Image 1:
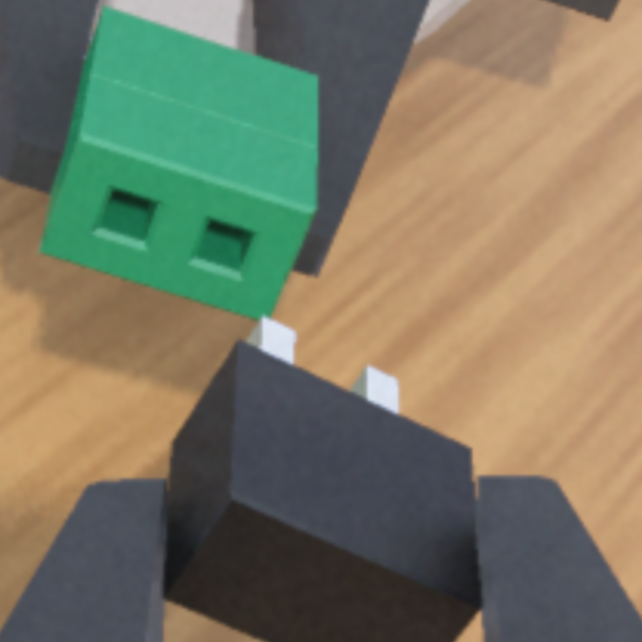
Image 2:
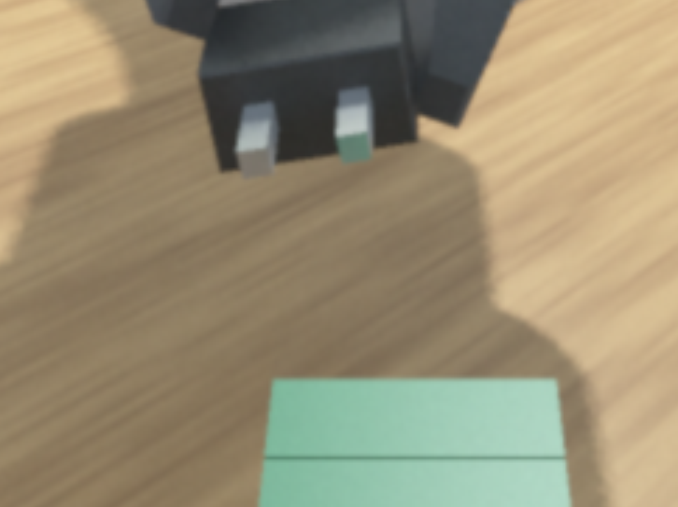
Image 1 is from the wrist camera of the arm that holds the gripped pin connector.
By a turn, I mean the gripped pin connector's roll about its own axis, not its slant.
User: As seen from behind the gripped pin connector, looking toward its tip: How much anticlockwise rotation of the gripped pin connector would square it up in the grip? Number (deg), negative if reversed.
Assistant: 30

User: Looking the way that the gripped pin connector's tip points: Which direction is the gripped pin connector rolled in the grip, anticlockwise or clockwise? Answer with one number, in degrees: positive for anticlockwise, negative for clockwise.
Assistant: -30

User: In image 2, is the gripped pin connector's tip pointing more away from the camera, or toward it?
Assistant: toward

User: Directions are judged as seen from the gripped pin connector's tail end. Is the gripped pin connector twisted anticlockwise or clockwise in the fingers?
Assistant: clockwise
